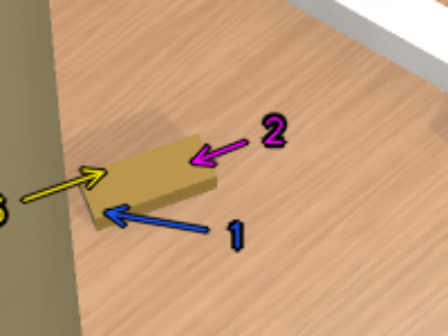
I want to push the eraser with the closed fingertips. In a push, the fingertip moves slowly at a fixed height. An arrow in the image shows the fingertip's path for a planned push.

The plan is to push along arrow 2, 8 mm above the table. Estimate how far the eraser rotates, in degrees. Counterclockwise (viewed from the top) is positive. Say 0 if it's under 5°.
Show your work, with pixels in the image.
The push goes from [245, 142] to [193, 162].
In the image, it goes mostly left.
The center of mass is at [147, 181].
The push's line passes through the center of mass.
Pushing left, through the center of mass, slides it with almost no turn.
Answer: 0
